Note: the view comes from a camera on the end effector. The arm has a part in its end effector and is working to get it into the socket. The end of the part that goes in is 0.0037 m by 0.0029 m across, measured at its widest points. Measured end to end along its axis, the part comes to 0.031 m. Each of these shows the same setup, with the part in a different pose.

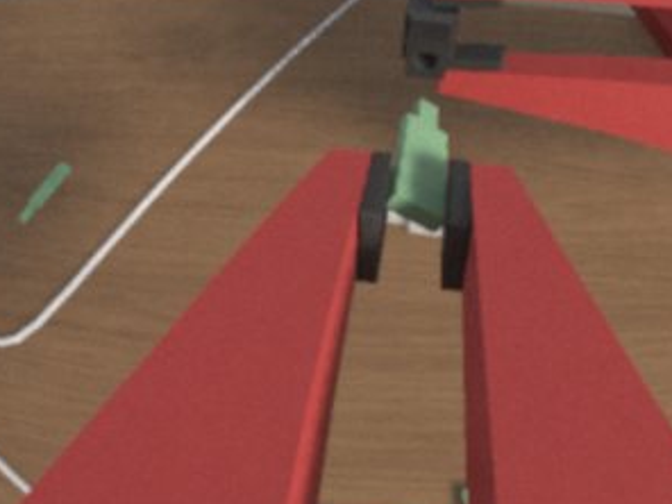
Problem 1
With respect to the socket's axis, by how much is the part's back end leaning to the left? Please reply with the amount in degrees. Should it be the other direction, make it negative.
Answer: 0

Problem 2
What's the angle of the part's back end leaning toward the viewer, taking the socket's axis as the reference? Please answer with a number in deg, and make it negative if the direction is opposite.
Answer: 7

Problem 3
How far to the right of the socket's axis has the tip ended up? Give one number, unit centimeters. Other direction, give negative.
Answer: 0.10

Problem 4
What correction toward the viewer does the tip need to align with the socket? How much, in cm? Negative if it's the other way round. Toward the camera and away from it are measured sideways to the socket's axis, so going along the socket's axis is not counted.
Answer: 0.13

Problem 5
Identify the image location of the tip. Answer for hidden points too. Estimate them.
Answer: [426, 108]

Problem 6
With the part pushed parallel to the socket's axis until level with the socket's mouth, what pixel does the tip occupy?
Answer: [431, 67]

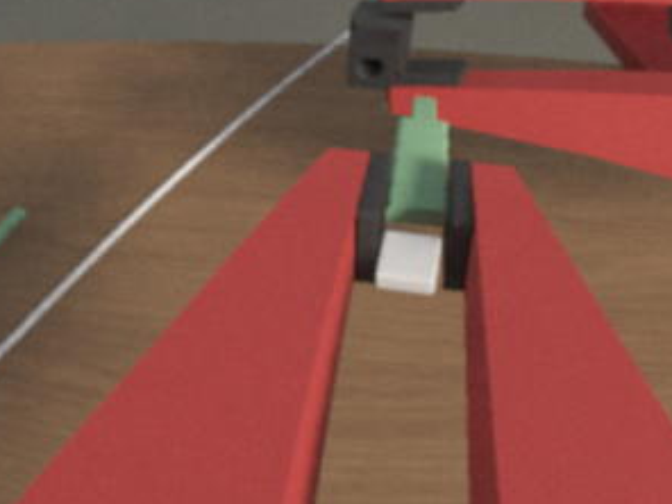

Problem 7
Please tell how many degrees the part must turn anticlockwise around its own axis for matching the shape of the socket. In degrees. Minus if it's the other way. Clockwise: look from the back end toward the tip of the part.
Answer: 0

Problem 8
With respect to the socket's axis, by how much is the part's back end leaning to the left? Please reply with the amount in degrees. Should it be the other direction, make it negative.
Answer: -1

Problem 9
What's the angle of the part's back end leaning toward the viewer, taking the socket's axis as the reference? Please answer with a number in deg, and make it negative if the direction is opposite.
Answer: -2

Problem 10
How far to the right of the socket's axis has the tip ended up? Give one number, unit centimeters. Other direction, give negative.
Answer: 0.97

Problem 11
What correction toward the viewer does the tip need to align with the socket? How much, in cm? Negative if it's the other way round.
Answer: 0.35

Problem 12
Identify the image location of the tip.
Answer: [424, 103]

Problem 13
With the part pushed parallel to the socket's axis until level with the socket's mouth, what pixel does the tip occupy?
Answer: [424, 101]
